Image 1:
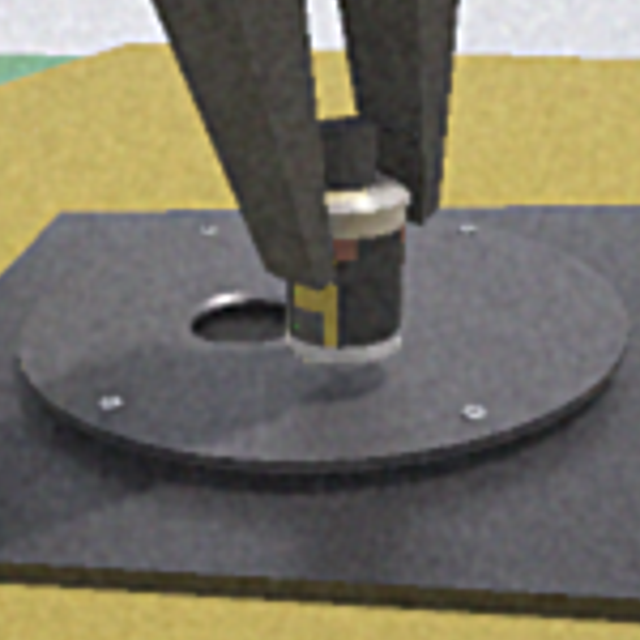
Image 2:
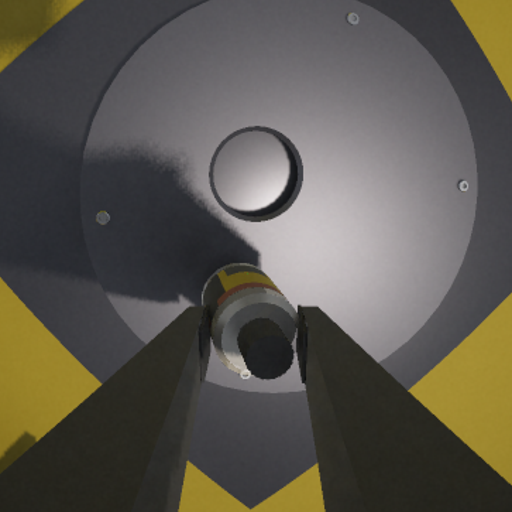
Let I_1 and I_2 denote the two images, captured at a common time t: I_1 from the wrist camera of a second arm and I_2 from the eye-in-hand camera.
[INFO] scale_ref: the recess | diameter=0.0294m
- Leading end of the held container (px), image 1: [343, 348]
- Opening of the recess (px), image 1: [247, 316]
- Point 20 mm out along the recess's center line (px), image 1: [242, 240]
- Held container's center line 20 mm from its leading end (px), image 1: [344, 260]
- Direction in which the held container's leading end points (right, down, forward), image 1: [0.05, 0.86, 0.51]
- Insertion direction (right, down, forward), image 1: [0.07, 0.85, 0.52]
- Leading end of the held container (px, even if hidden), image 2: [237, 296]
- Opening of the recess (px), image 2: [257, 174]
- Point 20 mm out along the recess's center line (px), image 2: [269, 179]
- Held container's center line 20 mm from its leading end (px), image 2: [248, 317]
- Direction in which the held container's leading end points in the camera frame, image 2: [-0.20, -0.16, 0.97]
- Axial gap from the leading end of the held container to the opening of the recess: 6.5 mm
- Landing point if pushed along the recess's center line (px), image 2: [234, 290]
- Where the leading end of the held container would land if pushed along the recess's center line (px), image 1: [343, 374]
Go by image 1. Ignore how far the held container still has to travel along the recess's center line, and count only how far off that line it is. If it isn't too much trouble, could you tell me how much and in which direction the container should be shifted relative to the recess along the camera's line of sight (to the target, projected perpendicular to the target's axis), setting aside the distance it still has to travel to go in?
34.7 mm away from the camera
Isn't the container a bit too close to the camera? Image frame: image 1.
Yes
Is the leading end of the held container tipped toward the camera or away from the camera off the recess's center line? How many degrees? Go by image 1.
Toward, 1°
